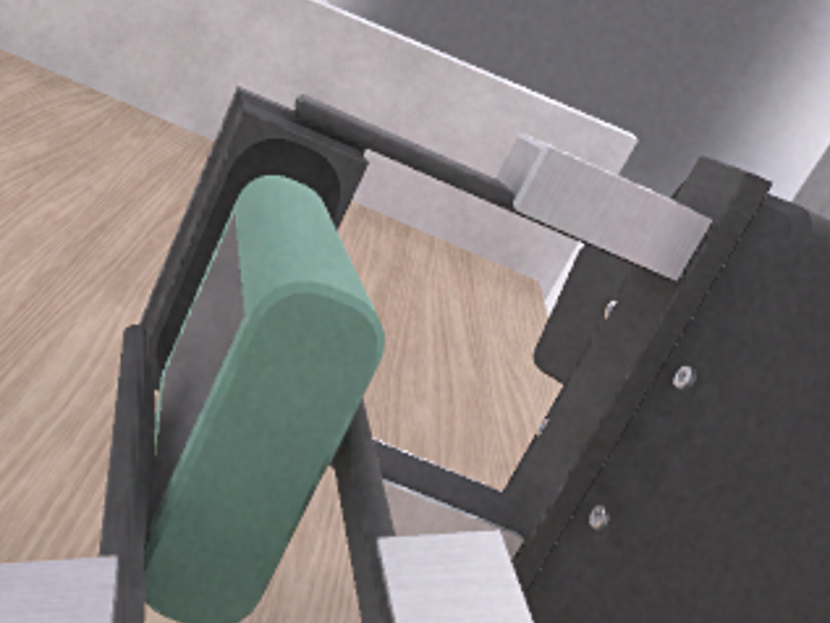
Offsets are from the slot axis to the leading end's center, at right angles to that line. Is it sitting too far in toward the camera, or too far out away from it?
Too far out away from it
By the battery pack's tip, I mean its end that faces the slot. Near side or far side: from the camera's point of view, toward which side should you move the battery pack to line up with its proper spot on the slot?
Near side
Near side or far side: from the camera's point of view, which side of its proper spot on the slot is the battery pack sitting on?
Far side
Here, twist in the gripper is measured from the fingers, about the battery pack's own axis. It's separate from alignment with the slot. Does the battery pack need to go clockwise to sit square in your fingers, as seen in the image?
No
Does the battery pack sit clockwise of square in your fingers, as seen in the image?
Yes
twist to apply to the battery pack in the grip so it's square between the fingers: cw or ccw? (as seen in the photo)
ccw
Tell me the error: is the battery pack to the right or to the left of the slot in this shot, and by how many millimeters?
To the left, 1.5 millimeters
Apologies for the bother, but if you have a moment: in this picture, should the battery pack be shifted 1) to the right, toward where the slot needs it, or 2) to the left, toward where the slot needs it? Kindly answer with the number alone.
1
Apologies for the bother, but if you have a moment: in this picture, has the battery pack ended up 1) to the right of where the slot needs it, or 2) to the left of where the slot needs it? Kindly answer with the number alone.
2
